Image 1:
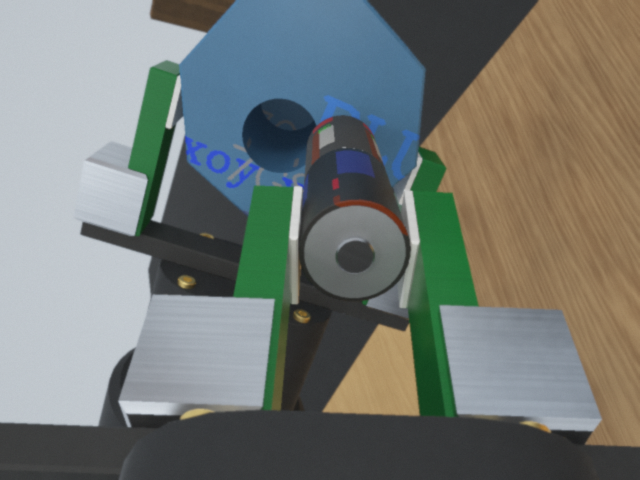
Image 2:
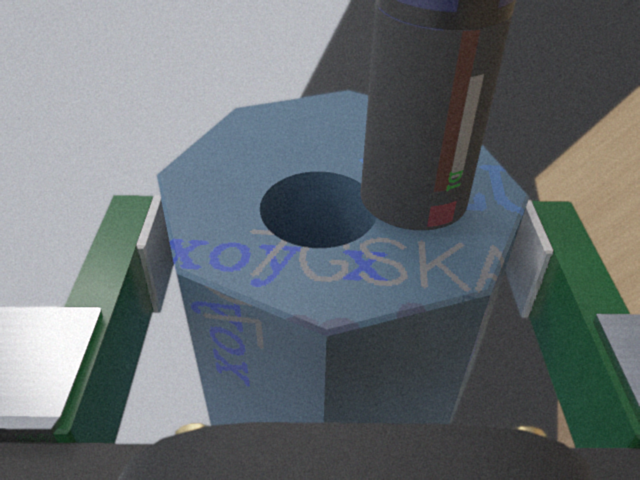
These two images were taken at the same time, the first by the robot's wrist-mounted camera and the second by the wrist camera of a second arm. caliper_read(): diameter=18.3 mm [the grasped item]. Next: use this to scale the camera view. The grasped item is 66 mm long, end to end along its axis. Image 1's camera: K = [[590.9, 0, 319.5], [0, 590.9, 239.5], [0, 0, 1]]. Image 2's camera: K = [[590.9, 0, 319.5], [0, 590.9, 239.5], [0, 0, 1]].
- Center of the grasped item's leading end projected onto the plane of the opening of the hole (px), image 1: (341, 149)
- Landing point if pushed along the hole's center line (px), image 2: (413, 200)
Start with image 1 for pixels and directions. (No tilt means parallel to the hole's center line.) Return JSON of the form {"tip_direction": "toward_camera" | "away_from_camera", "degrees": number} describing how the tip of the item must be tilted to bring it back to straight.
{"tip_direction": "toward_camera", "degrees": 2}
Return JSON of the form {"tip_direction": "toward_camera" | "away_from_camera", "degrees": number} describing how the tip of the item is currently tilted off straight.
{"tip_direction": "away_from_camera", "degrees": 2}
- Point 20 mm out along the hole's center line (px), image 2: (320, 102)
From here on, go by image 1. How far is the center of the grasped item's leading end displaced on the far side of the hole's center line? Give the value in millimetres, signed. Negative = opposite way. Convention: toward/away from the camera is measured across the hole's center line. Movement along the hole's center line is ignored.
1.3
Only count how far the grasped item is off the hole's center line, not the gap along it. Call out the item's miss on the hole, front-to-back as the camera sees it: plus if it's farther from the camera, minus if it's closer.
+1.3 mm
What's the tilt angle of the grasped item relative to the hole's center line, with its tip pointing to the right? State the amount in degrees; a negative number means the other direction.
-1
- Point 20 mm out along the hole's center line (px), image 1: (273, 160)
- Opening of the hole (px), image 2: (318, 207)
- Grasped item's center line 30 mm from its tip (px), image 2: (440, 24)
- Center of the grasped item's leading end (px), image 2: (413, 197)
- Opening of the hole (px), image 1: (280, 136)
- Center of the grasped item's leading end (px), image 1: (341, 149)
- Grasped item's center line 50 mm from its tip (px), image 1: (350, 219)
